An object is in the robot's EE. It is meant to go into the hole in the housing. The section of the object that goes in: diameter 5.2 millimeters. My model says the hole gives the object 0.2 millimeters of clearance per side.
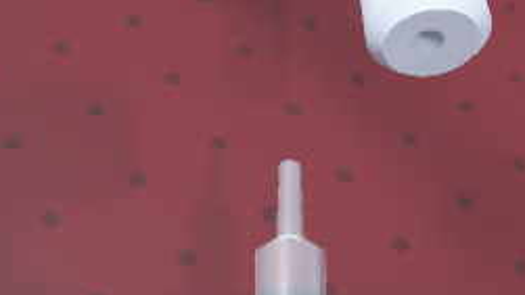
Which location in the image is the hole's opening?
x=428, y=41
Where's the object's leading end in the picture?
x=290, y=165
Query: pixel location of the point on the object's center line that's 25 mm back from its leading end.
x=290, y=284
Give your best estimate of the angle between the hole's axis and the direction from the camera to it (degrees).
49 deg
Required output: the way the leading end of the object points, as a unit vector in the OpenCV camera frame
[-0.04, -0.78, 0.63]
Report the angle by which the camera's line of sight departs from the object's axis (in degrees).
61 deg
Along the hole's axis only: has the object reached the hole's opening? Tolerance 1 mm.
Yes
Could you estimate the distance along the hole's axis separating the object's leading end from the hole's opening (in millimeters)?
0.5 mm
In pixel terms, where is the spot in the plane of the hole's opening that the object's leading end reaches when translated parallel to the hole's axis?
x=290, y=163
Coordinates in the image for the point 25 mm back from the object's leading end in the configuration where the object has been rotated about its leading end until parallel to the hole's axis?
x=296, y=281
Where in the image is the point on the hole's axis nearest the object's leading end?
x=428, y=43
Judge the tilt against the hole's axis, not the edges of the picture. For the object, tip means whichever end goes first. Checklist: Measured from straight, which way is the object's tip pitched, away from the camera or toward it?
The tip is pitched 3° toward the camera.
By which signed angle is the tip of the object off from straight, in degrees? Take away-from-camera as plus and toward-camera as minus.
-3°
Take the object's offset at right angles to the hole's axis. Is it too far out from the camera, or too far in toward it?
Too far out from the camera, 31.9 mm.
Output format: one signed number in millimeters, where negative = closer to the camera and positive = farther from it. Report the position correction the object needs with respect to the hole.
-31.9
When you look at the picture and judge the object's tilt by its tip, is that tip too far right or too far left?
The tip is too far right.
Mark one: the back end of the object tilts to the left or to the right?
left
